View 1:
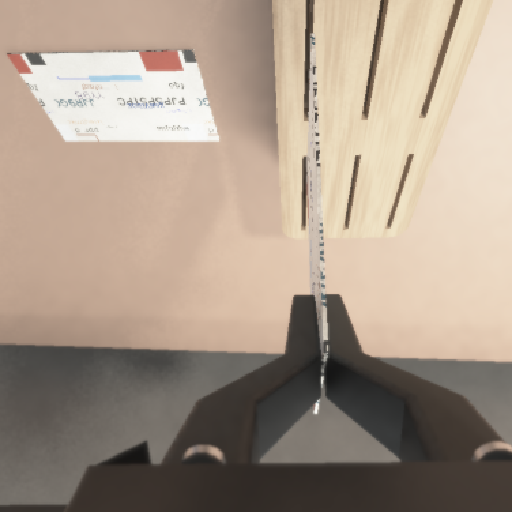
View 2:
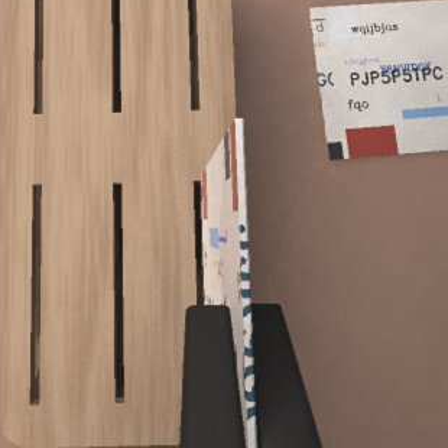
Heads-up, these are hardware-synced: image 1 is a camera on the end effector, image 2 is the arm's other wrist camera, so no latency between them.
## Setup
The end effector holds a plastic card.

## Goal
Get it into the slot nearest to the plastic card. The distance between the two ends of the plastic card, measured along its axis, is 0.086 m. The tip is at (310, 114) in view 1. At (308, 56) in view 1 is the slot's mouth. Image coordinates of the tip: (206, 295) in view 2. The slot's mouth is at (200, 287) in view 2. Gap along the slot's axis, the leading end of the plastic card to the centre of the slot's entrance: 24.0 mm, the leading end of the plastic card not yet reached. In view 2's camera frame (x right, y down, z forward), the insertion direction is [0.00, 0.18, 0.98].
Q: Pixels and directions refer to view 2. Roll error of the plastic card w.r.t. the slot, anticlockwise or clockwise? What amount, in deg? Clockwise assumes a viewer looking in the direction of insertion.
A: 0 degrees
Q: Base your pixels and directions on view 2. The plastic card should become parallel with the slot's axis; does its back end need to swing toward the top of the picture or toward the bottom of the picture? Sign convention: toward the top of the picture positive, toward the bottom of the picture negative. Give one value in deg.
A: 0
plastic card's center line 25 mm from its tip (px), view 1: (312, 181)
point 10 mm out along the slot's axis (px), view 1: (309, 79)
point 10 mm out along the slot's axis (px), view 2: (202, 291)
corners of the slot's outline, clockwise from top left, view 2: (193, 180), (202, 180), (209, 401), (199, 401)
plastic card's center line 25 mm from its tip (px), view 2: (213, 308)
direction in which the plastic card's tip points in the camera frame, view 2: [0.00, 0.18, 0.98]
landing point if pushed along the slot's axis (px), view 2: (201, 287)
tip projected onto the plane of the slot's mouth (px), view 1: (308, 56)
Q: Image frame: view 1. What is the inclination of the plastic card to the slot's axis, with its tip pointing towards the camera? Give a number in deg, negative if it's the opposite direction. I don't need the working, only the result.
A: 0
